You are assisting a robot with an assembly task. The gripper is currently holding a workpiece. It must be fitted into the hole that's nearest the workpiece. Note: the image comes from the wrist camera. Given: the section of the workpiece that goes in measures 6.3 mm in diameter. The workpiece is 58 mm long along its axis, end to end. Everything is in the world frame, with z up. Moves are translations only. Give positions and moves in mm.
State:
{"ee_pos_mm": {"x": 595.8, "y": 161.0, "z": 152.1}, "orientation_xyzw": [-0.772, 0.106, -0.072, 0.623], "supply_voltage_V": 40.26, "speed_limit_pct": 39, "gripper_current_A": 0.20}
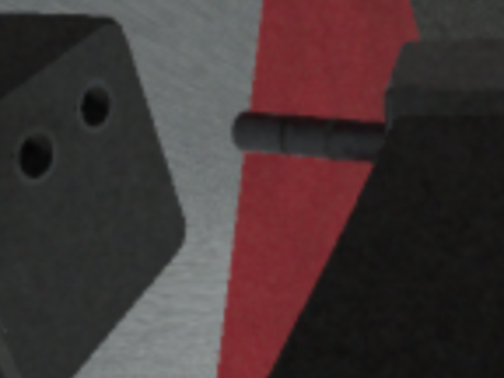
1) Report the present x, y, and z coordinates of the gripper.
{"x": 595.8, "y": 161.0, "z": 152.1}

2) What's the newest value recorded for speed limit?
39%

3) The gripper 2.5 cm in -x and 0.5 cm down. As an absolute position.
{"x": 570.8, "y": 161.0, "z": 147.1}
